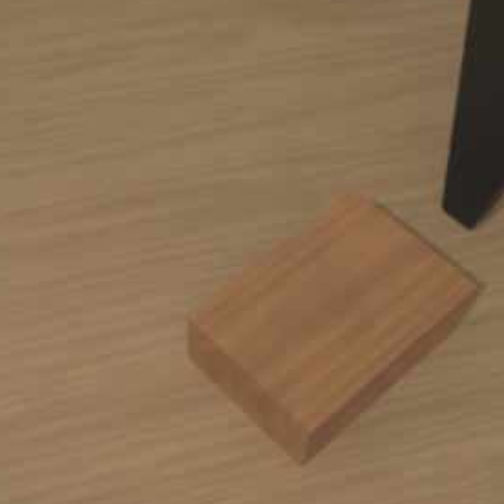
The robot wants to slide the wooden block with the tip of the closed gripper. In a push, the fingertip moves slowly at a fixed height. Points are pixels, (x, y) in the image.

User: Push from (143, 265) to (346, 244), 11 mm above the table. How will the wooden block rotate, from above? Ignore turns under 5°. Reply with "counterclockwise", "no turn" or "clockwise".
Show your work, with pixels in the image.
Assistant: In the image, it goes mostly right.
The center of mass is at (328, 323).
The push's line passes above the center of mass.
Pushing right, above the center of mass, turns it clockwise.
Answer: clockwise
